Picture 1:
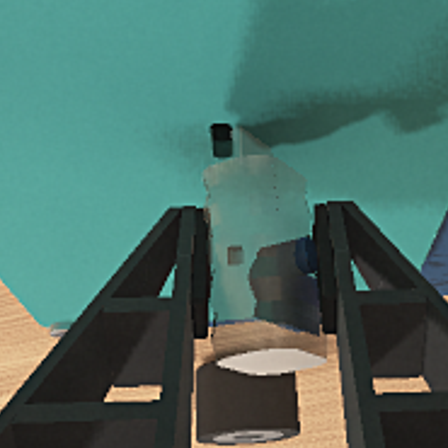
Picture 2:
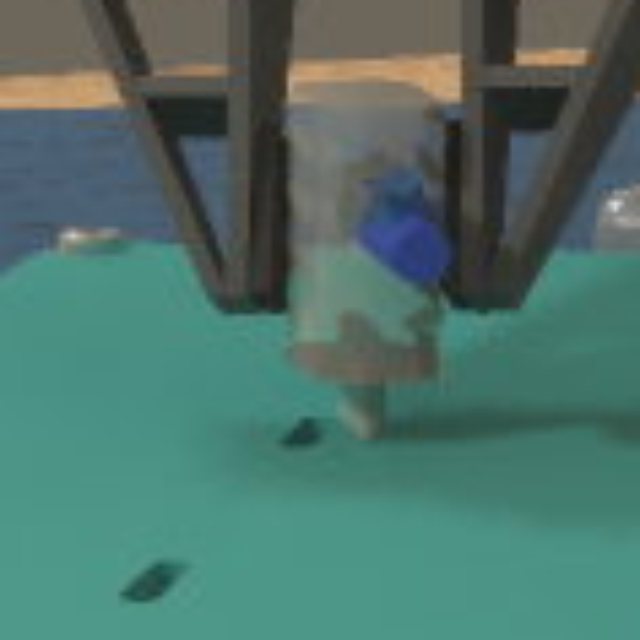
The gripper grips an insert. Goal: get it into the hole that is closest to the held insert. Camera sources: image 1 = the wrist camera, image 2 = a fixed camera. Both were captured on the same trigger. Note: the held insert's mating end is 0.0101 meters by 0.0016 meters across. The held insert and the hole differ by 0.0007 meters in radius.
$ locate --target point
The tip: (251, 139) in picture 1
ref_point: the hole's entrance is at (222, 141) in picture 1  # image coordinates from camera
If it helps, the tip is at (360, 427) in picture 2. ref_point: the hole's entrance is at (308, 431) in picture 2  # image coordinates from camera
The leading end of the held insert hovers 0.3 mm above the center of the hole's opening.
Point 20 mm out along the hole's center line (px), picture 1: (227, 298)
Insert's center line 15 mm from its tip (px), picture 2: (364, 243)
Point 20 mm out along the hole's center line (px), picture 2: (304, 184)
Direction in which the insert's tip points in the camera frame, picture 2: [0.00, 0.98, 0.21]
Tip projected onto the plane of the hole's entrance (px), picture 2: (361, 431)
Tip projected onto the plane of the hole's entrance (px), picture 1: (251, 137)
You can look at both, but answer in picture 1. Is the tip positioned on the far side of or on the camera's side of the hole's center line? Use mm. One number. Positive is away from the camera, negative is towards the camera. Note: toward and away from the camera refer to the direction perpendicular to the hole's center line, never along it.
-0.7
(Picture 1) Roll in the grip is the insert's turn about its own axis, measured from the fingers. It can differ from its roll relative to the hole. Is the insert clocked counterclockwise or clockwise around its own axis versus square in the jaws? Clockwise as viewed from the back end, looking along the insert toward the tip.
Counterclockwise
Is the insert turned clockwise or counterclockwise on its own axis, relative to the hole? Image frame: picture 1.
Counterclockwise
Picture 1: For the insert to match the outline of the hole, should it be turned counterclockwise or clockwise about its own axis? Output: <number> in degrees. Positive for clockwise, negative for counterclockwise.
25.8
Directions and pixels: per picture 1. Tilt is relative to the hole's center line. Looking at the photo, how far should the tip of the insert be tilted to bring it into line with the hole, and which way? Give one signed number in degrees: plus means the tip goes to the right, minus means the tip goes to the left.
2.0°
